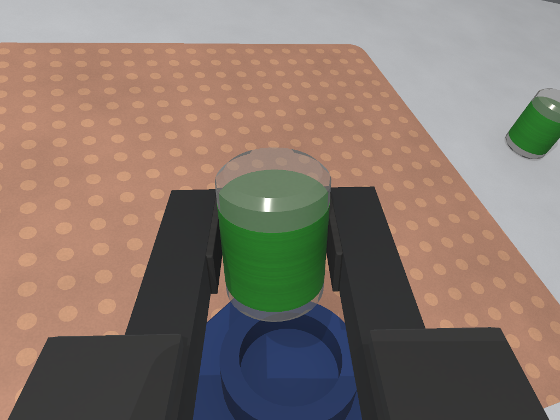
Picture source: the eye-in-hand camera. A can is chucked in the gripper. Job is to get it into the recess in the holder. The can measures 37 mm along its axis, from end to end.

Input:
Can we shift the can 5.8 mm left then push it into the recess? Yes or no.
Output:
No. That move goes the wrong way. Swing the can's rear end 2.6° right and 6.0° toward the camera, pivoting on its leading end. Shift the can 5.8 mm right. Then slide it straight in.
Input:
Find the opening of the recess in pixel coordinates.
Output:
(290, 355)
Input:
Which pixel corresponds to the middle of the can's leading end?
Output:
(275, 289)
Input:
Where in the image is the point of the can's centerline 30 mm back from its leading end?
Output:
(273, 195)
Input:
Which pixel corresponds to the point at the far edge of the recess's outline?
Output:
(292, 312)
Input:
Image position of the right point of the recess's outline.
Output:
(342, 359)
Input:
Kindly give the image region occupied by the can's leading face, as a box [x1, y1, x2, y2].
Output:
[234, 261, 315, 320]
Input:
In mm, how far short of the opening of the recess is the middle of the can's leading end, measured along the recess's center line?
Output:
32.2 mm
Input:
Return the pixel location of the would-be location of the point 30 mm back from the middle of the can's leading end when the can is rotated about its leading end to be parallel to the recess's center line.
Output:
(278, 204)
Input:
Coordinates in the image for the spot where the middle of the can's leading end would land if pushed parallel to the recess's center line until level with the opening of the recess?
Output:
(272, 353)
